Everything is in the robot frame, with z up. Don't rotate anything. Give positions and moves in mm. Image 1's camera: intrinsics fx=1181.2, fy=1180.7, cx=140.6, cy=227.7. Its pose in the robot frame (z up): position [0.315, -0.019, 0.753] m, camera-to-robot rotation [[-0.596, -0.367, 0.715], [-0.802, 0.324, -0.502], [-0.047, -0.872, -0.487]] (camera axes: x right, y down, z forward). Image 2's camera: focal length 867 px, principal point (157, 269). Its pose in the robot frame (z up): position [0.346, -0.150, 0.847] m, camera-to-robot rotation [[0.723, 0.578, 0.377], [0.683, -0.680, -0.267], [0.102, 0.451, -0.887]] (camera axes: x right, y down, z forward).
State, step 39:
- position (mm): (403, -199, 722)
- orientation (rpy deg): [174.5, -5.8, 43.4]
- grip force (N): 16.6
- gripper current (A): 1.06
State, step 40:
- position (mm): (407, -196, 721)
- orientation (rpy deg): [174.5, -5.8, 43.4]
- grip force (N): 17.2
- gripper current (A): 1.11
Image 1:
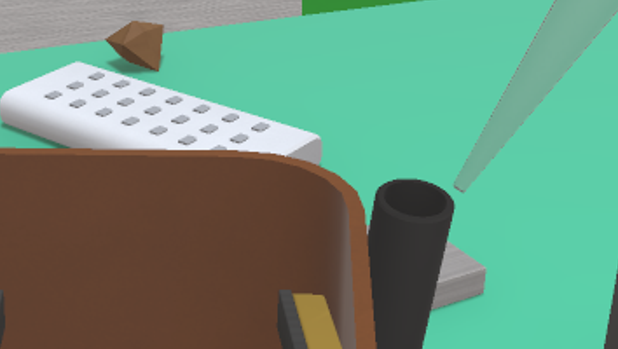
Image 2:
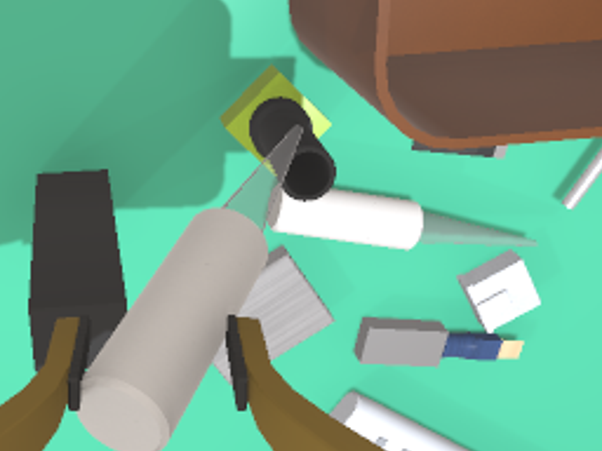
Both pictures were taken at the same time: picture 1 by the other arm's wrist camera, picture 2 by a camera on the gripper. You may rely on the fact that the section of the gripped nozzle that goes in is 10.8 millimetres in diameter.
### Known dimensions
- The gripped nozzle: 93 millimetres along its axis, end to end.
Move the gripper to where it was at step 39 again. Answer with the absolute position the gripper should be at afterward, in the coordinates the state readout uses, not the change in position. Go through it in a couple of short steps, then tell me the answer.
Now at (407, -196, 721)
Move by (-4, -3, 1)
x: 407 - 4 = 403
y: -196 - 3 = -199
z: 721 + 1 = 722
Answer: (403, -199, 722)

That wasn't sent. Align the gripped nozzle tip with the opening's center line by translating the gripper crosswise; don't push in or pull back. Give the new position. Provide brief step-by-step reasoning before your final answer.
Now at (407, -196, 721)
Move by (13, -7, 2)
x: 407 + 13 = 420
y: -196 - 7 = -203
z: 721 + 2 = 723
Answer: (420, -203, 723)
